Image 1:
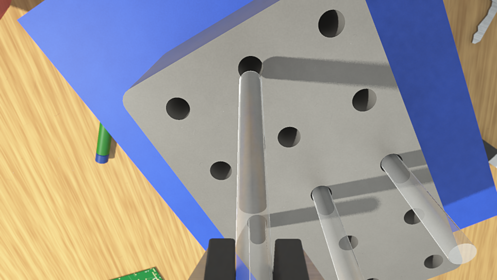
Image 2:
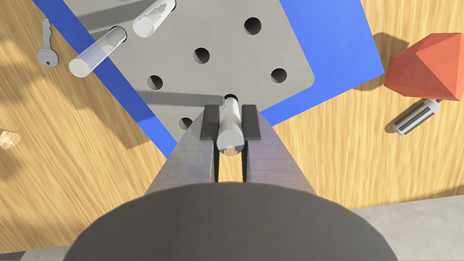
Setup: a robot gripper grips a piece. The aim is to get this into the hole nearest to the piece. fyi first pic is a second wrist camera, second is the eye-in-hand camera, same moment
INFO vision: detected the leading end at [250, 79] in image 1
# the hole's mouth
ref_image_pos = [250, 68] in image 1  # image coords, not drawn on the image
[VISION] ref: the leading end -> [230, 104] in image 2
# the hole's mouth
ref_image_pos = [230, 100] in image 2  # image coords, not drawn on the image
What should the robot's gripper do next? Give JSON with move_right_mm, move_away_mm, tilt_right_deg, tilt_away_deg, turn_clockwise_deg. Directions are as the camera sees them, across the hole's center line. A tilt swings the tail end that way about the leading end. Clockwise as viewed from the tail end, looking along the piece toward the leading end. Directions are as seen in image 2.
{"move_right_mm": -0.2, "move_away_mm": 1.9, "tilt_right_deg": 0, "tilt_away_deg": 20, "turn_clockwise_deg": 0}
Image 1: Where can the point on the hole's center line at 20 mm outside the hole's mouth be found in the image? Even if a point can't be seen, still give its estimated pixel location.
[251, 84]
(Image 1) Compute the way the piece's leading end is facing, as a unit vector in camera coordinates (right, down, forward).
[0.00, -0.71, 0.70]
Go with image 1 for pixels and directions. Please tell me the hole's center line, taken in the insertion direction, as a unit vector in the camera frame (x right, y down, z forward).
[-0.01, -0.43, 0.90]
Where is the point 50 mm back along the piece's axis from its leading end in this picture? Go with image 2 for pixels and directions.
[230, 117]
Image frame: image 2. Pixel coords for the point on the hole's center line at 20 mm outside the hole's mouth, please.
[230, 116]
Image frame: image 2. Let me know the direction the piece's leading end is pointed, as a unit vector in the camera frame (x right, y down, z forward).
[0.00, -0.19, 0.98]
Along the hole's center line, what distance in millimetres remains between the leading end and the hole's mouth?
7.9 mm
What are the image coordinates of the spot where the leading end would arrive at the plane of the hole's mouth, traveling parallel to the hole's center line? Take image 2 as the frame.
[230, 98]
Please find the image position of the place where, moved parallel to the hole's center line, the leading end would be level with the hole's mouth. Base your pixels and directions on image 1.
[250, 73]
